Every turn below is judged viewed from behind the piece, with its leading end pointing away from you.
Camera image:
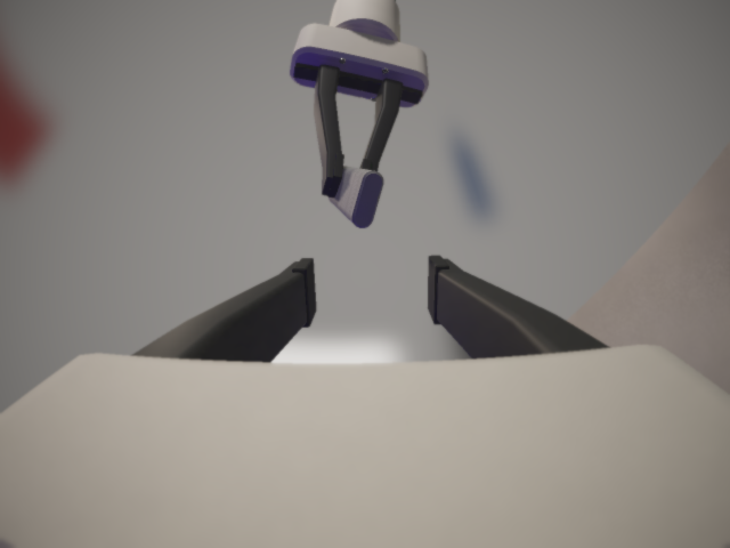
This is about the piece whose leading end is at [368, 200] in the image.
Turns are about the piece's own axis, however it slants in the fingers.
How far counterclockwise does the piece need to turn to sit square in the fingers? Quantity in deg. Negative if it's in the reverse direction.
-4.4
